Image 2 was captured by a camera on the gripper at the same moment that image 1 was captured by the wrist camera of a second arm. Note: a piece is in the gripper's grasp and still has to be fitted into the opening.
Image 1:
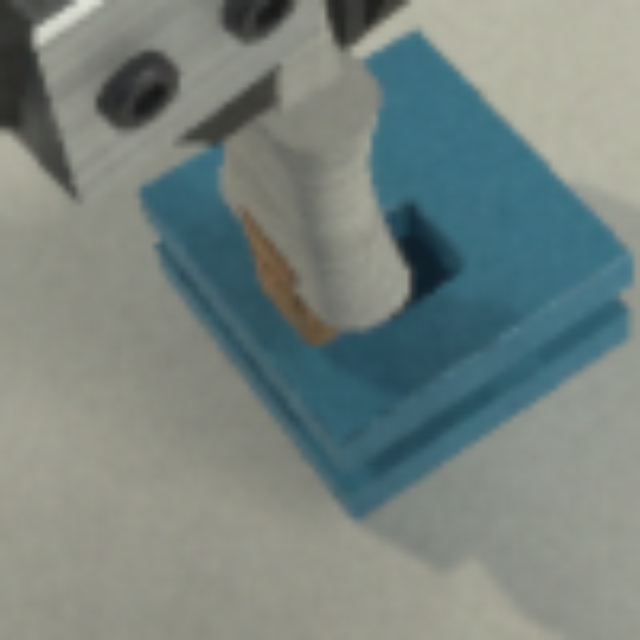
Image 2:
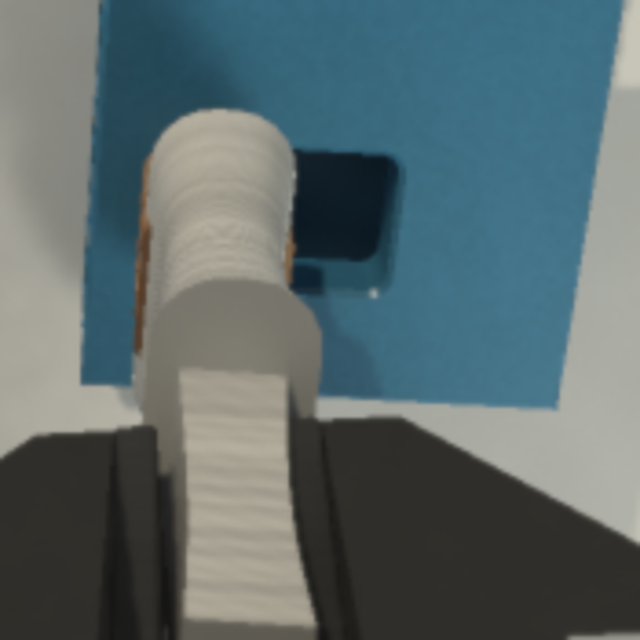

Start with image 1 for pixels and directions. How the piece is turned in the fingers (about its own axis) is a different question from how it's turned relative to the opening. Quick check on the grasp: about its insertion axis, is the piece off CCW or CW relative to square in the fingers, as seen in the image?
CW
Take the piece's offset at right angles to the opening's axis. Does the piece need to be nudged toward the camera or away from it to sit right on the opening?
Away from it
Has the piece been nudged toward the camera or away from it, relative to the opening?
Toward it
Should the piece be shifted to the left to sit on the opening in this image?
No
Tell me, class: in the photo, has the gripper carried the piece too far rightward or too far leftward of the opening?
It has carried it too far leftward.
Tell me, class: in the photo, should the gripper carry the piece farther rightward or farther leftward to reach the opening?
It should carry it farther rightward.
